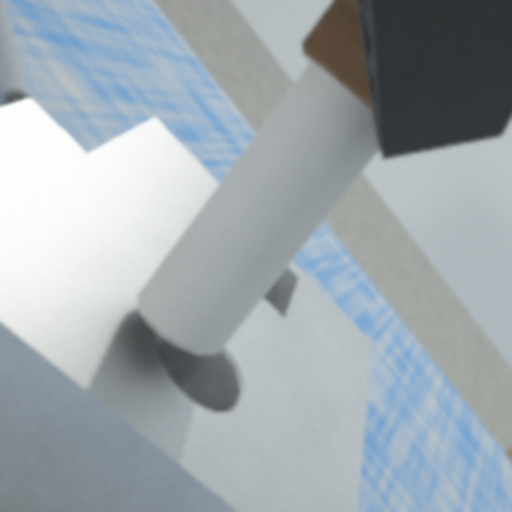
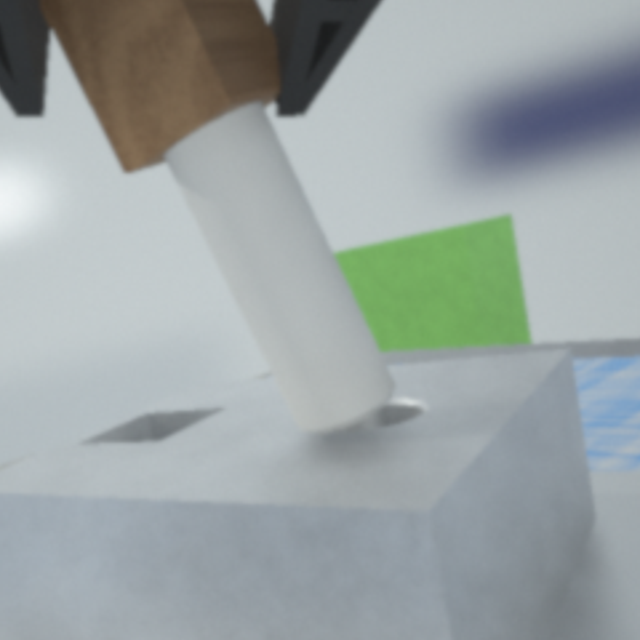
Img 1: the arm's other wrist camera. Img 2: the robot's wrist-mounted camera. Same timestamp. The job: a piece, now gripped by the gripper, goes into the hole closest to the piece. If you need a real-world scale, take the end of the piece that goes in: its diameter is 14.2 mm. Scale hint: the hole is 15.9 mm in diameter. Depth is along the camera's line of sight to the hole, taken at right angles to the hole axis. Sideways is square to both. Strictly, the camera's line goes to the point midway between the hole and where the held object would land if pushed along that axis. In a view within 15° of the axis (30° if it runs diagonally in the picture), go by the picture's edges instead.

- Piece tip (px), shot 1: [176, 327]
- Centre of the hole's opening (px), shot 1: [203, 366]
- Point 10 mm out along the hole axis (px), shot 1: [249, 329]
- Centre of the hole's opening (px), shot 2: [366, 414]
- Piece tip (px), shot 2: [348, 411]
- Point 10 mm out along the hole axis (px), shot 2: [354, 348]
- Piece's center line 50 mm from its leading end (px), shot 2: [183, 71]
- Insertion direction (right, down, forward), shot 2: [0.22, 0.97, 0.13]
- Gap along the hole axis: 2.6 mm
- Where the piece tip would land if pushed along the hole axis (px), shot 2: [352, 429]
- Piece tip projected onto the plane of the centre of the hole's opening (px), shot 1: [165, 336]

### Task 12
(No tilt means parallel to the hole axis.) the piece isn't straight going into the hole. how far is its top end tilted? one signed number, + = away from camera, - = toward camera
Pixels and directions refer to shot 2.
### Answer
-4°

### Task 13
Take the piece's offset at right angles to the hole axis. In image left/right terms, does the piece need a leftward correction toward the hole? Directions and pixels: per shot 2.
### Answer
No

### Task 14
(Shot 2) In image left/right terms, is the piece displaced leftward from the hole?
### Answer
Yes

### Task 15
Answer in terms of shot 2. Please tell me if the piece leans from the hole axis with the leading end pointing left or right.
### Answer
Right

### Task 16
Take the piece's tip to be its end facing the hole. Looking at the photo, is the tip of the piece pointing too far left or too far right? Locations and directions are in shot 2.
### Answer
It's pointing too far right.

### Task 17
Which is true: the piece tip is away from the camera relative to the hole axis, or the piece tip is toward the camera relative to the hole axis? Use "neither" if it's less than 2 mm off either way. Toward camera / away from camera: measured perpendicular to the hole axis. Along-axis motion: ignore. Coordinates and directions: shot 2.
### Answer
Toward

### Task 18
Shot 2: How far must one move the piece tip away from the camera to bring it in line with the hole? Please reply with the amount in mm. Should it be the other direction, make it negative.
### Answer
6.9

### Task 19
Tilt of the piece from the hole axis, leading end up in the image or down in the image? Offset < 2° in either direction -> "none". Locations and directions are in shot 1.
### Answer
Down

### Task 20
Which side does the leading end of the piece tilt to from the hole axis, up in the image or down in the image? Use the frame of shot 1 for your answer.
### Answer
Down
